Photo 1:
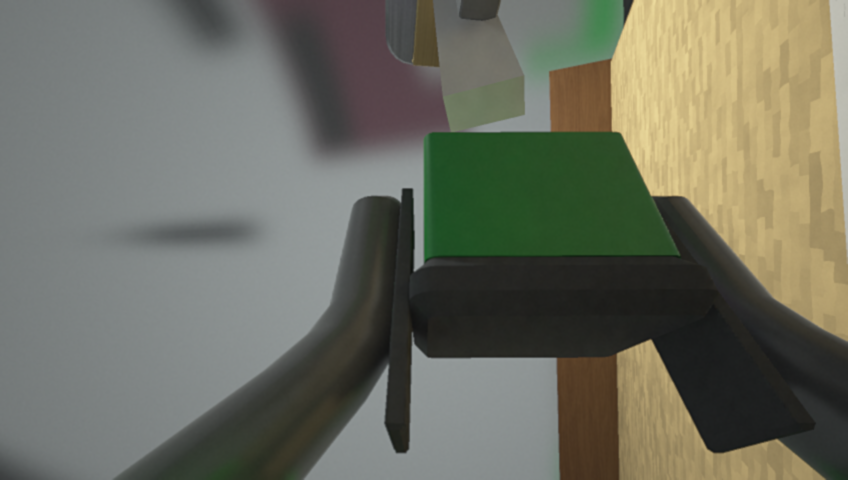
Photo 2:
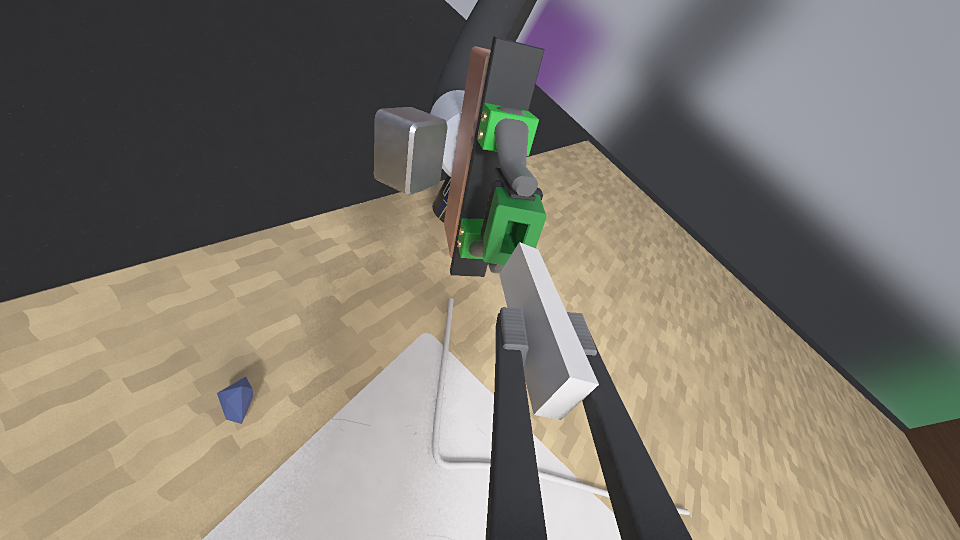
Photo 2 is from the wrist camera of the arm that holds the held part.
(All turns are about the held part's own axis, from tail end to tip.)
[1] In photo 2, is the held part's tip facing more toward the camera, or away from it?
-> Away
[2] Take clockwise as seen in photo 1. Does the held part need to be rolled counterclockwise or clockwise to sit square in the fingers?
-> Clockwise
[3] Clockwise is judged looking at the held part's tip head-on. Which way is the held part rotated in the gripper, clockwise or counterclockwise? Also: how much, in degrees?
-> Counterclockwise, 21 deg
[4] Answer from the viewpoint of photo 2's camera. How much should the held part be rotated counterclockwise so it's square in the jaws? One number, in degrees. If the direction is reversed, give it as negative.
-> 21
